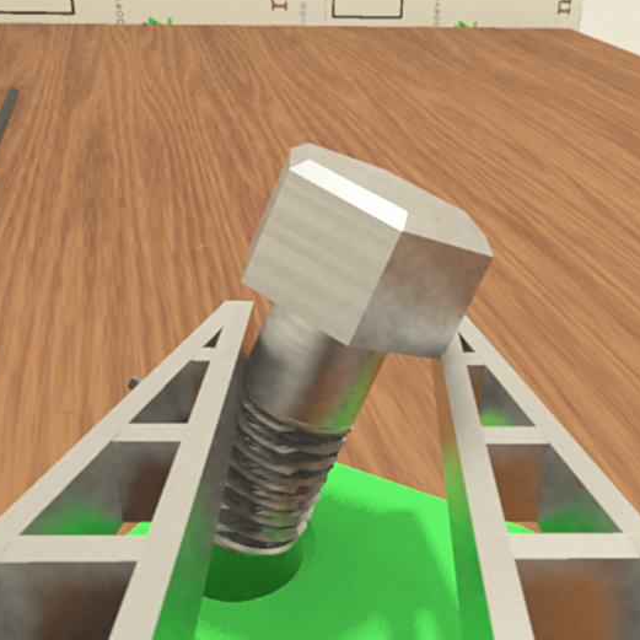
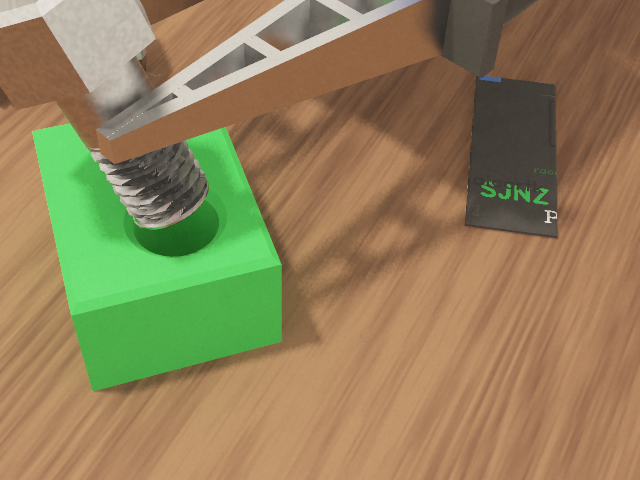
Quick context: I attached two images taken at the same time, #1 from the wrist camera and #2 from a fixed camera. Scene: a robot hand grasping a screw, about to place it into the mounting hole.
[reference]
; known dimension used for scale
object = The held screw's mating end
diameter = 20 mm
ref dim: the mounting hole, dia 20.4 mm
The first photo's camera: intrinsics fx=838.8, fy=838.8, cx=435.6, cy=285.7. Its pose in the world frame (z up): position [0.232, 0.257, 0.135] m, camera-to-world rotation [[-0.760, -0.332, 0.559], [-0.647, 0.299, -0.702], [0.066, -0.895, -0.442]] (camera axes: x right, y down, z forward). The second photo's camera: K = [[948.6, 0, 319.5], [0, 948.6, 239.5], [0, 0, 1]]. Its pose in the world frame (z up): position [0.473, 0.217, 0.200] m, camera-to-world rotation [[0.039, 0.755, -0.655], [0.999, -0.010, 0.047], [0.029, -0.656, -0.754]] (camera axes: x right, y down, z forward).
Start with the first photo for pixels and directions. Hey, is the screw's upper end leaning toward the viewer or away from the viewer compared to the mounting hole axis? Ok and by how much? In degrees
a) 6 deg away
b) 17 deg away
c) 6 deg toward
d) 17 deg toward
a

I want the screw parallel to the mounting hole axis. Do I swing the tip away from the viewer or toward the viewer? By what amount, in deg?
away, 6 deg

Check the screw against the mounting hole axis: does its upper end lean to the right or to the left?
right

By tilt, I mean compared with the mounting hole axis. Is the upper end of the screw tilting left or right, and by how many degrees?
Right, 24 degrees

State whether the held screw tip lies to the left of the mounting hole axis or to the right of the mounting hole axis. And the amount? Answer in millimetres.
right, 0.2 mm
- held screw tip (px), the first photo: [242, 520]
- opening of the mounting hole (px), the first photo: [242, 545]
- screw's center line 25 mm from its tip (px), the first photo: [301, 390]
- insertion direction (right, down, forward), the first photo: [-0.07, 0.89, 0.44]
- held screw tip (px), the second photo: [172, 202]
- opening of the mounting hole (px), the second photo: [175, 218]
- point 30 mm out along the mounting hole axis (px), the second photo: [163, 123]
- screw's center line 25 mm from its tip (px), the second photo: [120, 117]
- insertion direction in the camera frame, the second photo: [-0.03, 0.66, 0.75]
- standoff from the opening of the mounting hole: 5.4 mm
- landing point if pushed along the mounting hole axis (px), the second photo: [174, 218]
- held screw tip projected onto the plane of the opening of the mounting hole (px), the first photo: [243, 545]
